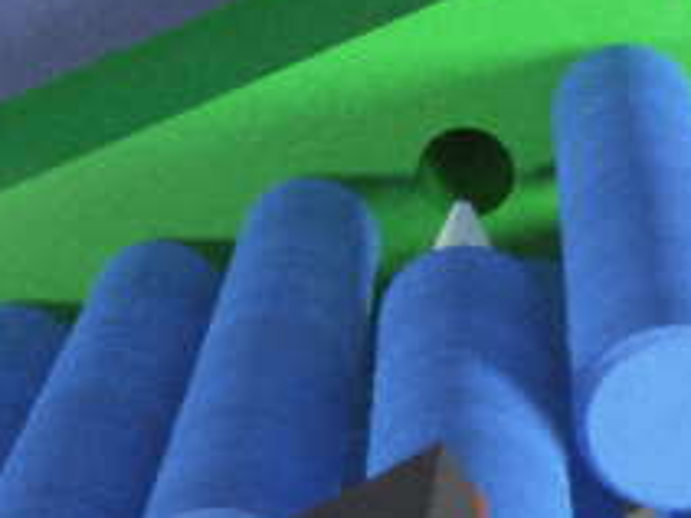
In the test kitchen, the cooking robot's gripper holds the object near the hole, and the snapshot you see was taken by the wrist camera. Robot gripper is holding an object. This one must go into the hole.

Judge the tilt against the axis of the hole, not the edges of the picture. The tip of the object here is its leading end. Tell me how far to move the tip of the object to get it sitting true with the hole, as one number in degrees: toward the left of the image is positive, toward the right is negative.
-2°

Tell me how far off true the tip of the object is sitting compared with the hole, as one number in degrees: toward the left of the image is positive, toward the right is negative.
2°

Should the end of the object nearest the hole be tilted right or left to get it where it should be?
right
